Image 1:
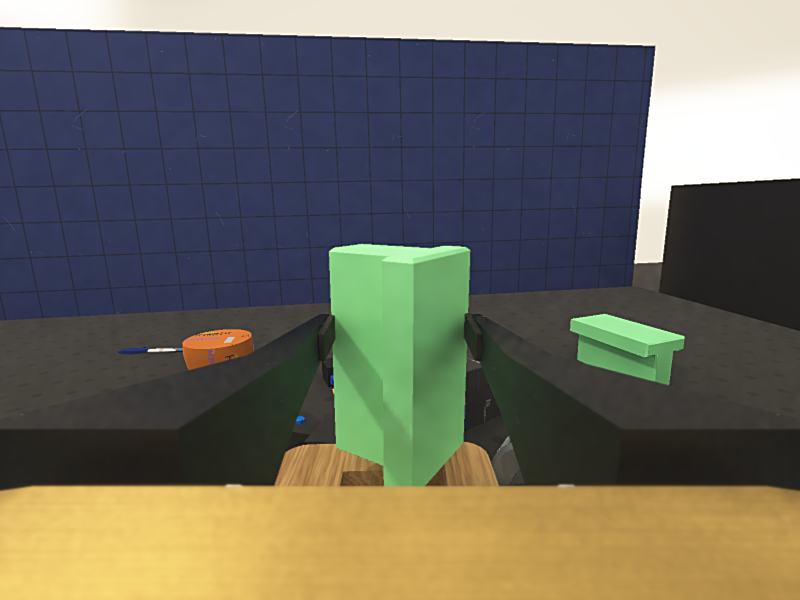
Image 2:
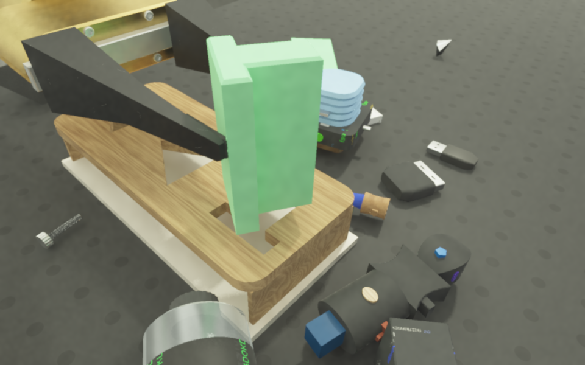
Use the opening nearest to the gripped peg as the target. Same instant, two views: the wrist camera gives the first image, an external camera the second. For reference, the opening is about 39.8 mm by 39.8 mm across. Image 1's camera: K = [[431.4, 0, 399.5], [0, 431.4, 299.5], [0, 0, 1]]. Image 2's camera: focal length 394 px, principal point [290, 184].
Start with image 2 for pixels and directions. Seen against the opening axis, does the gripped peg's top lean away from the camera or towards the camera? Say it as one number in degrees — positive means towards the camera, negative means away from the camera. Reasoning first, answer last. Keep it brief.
Tip at [268, 200]
50 mm back along its center line: [267, 112]
If it were straight, that would be at [268, 111]
The difference has a component of 1.0 px towards the camera
At about 1.24 px/mm, that's 1.0 / 1.24 = 0.8 mm
Its top leans asin(0.8 / 50) = 1° that way, so its tip points away from the camera
Answer: 1

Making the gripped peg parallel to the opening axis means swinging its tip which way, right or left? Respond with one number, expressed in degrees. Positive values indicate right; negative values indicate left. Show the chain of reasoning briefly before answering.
Tip at [268, 200]
50 mm back along its center line: [267, 112]
If it were straight, that would be at [268, 111]
The difference has a component of 1.9 px left
At about 2.43 px/mm, that's 1.9 / 2.43 = 0.8 mm
Its top leans asin(0.8 / 50) = 1° that way, so its tip points right
Answer: -1

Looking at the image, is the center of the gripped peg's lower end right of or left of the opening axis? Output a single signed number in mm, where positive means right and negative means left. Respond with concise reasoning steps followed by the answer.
Tip at [268, 200], opening at [263, 212]
Gap along the axis ≈ 10.7 mm
Pushed straight in, it lands at [268, 215]
Its miss has a component of 4.8 px right
Scale that way ≈ 1.94 px/mm
Offset = 4.8 / 1.94 = 2.5 mm
Answer: 2.5

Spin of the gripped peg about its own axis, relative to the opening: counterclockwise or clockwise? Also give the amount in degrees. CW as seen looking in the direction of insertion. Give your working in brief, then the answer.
Across its tip, its midline runs from [232, 206] to [303, 193]
Matched to the opening, that would run from [241, 219] to [293, 182]
So it's rolled about 32° clockwise
Answer: Clockwise, 32 degrees

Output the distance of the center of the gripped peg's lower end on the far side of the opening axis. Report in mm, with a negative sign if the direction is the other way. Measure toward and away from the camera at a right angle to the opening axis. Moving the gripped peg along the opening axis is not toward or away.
-2.4

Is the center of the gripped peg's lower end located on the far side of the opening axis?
No
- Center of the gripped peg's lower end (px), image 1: [393, 454]
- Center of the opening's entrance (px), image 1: [393, 485]
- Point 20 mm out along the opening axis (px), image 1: [392, 436]
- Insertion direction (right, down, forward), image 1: [0.02, 0.98, 0.22]
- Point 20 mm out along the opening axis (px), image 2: [263, 182]
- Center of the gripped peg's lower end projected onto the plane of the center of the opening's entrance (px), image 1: [393, 480]
